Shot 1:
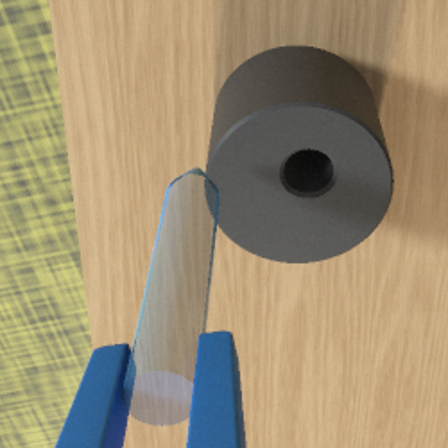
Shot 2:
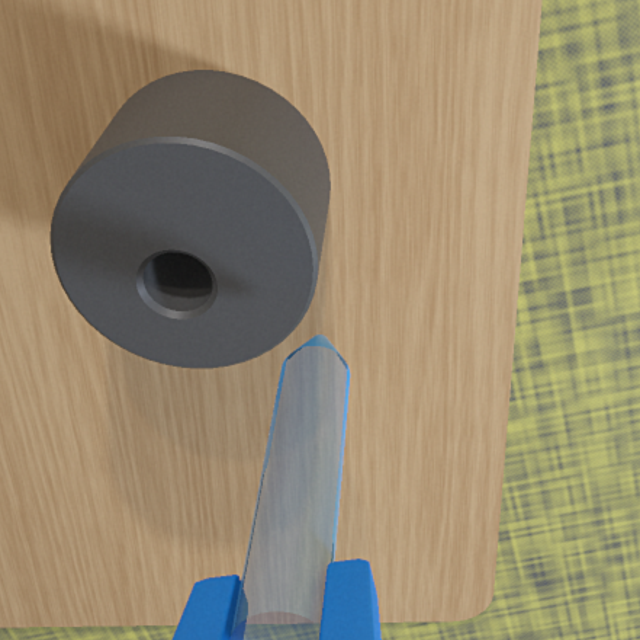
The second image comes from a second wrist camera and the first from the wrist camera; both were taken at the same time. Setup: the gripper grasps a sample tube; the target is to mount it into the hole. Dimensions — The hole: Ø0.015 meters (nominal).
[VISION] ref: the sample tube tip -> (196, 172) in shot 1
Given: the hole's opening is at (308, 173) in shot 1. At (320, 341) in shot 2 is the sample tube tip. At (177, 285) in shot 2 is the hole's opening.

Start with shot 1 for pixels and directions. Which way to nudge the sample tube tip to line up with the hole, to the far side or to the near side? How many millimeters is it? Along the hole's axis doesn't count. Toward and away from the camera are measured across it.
Far side, 6.0 mm
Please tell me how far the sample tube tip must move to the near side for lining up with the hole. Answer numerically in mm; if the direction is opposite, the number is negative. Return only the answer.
-6.0
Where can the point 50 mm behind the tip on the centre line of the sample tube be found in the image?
(178, 287)
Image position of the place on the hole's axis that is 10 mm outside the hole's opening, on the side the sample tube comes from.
(310, 191)
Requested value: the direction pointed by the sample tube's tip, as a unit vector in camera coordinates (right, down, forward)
[-0.06, -0.50, 0.87]
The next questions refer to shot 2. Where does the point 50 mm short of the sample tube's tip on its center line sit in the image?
(299, 496)
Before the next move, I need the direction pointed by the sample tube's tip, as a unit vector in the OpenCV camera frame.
[-0.06, -0.54, 0.84]
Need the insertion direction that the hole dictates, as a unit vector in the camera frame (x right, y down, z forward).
[-0.06, -0.54, 0.84]
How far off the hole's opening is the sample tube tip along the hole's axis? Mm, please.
11.8 mm
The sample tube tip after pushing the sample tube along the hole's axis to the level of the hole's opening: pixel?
(323, 313)
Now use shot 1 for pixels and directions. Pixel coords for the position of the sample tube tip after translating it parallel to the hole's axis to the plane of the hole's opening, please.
(199, 151)
